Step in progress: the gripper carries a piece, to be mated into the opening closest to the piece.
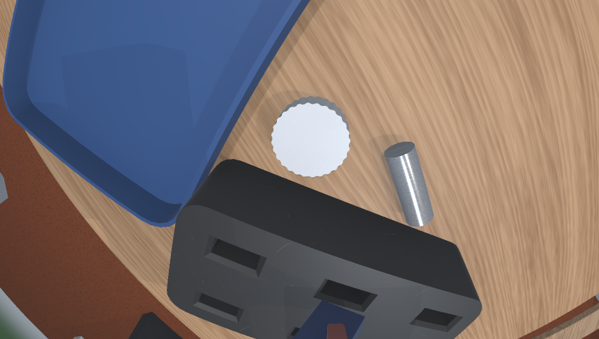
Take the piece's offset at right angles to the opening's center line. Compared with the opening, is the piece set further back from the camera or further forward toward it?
Further back

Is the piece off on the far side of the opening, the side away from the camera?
Yes

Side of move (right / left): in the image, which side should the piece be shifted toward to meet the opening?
Right

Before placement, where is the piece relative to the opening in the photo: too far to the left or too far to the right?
It's too far to the left.

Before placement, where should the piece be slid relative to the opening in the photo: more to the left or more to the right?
It should be slid more to the right.

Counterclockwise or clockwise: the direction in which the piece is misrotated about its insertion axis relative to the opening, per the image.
counterclockwise

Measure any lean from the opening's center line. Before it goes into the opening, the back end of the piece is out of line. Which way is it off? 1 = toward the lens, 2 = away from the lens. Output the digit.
1

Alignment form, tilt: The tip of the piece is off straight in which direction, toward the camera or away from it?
The tip is off straight by 4° away from the camera.

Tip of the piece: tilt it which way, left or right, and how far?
24° to the left

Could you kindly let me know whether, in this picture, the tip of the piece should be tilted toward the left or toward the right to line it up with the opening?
The tip should be tilted toward the left.

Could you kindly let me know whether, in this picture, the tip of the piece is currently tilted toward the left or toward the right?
The tip is tilted toward the right.
